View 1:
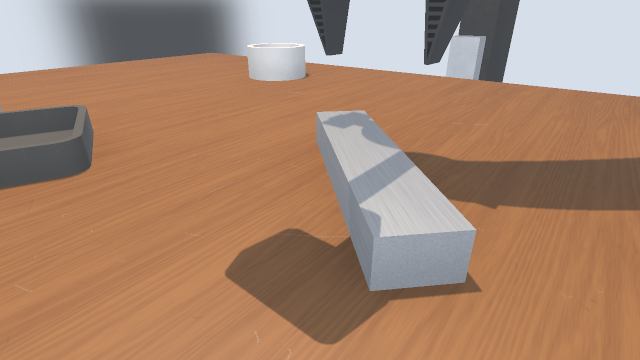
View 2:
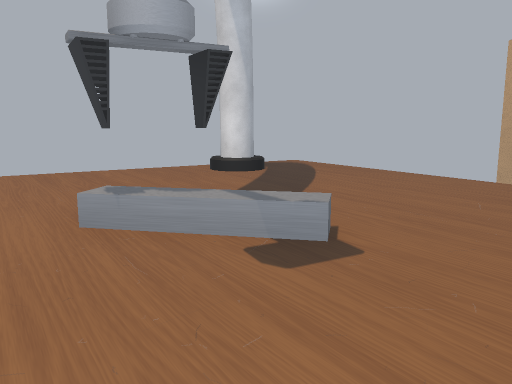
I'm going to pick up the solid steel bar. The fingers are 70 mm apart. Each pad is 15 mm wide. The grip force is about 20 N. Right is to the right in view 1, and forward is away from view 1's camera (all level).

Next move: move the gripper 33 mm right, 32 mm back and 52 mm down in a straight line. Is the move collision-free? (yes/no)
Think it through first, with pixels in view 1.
Path of the gripper's tip: (378, 58) to (433, 151)
Height above the table: 70 mm to 19 mm
After 62 mm, a finger hits the solid steel bar at (369, 131).
Answer: no
